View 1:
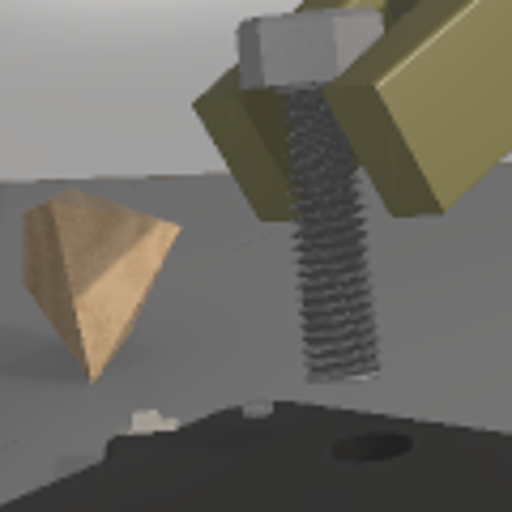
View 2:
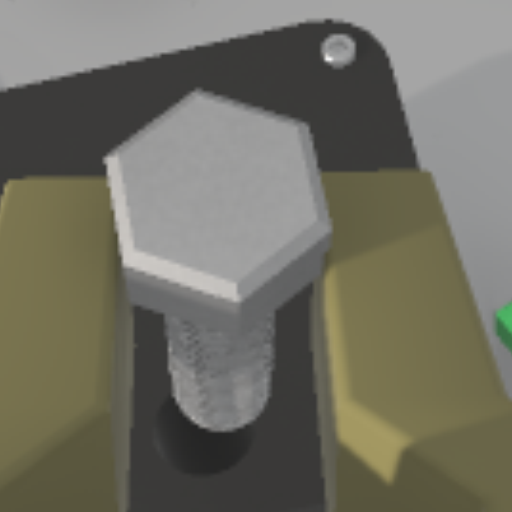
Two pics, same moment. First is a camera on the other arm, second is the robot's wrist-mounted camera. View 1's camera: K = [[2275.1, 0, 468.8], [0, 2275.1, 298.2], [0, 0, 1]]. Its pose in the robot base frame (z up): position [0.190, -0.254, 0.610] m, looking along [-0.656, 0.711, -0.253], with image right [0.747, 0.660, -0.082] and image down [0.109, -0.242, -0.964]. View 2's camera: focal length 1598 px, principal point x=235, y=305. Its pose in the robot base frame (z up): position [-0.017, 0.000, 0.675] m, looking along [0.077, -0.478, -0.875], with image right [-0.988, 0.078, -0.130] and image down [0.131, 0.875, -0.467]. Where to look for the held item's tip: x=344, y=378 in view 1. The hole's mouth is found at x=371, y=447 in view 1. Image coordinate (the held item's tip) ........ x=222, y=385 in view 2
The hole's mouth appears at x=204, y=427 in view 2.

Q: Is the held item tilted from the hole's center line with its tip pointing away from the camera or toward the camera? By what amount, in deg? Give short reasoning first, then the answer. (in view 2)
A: If it were straight, the held item would be seen about 26° from end-on
It's seen about 19° from end-on
Its top leans 26 - 19 = 7° toward the camera, so its tip points away from the camera
So: 7 deg away
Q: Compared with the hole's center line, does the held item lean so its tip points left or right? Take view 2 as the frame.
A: left
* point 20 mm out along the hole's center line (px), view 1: x=355, y=289
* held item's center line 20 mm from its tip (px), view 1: x=327, y=215
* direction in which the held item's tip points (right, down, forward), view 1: [0.10, 0.99, 0.09]
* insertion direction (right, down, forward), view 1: [0.08, 0.96, 0.25]
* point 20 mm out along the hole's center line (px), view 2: x=173, y=341
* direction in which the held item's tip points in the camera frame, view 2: [0.00, 0.38, 0.93]
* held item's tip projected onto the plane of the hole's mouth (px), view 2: x=233, y=419
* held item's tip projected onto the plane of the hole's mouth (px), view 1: x=351, y=444
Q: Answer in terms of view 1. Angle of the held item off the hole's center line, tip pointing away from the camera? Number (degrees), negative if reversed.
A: -10
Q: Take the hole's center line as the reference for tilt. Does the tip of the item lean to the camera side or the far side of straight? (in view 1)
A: It leans to the camera side, by 10°.
